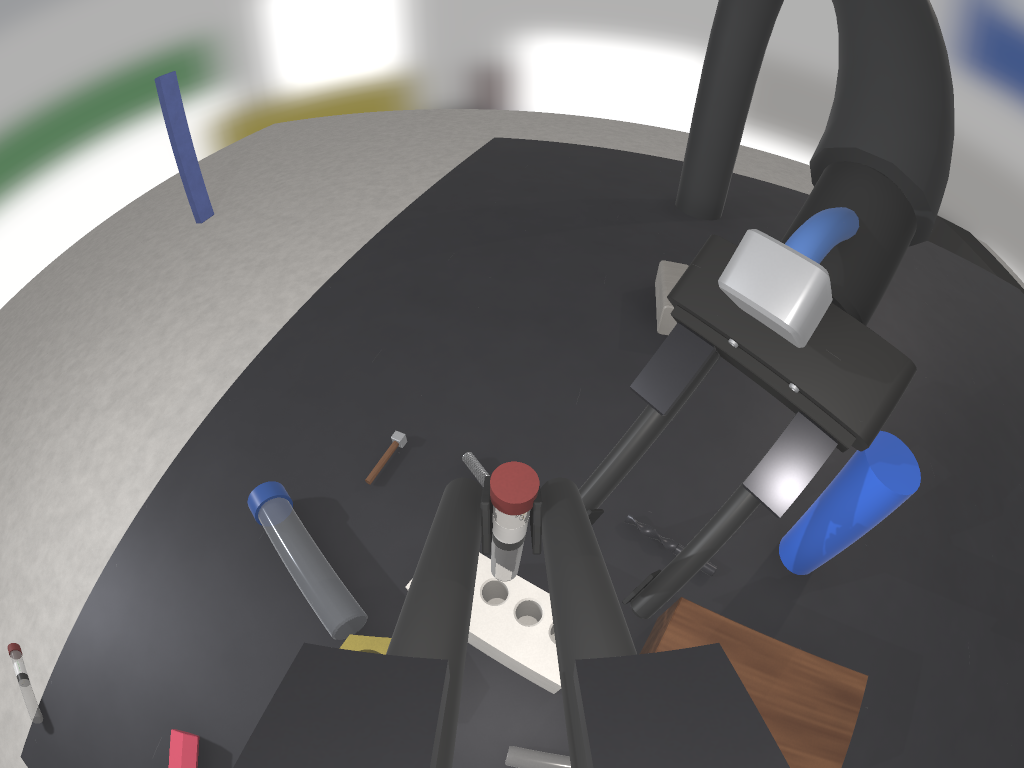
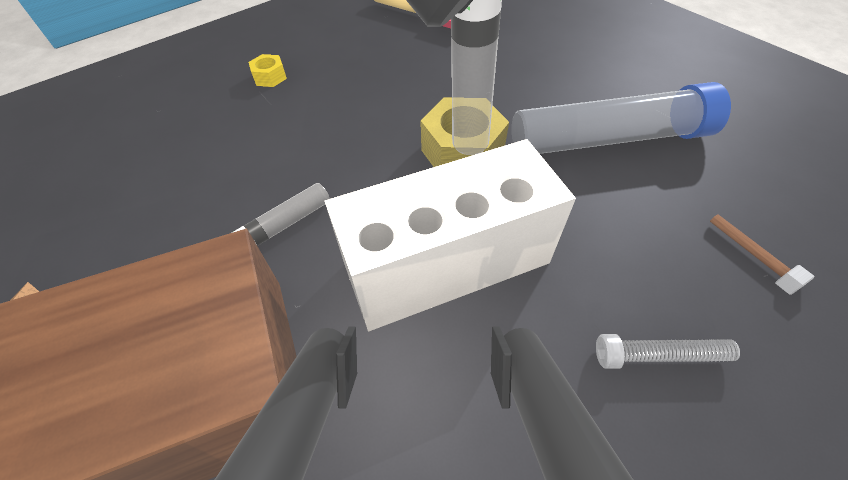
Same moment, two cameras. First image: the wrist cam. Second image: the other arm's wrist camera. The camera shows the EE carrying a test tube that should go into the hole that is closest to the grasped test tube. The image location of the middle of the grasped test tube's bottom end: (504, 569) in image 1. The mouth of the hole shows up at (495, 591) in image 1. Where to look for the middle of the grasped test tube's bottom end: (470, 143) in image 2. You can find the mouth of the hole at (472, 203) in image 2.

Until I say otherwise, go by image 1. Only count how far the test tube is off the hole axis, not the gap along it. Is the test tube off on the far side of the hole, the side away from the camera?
No
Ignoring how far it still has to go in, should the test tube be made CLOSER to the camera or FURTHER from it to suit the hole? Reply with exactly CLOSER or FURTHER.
FURTHER
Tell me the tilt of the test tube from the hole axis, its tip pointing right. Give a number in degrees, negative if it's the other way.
-3.0
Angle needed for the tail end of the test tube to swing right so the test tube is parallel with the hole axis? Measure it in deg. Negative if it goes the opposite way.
-3.0
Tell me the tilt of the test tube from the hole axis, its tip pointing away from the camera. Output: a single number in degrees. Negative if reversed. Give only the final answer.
1.0
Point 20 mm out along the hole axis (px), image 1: (493, 577)
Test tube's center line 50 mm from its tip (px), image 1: (511, 513)
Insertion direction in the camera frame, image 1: [0.00, 0.69, 0.72]
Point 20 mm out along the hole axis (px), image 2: (476, 162)
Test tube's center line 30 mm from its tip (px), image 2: (474, 48)
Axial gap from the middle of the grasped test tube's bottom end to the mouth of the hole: 31.2 mm
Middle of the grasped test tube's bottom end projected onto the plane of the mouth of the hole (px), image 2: (464, 211)
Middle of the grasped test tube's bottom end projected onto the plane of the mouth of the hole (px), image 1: (505, 592)
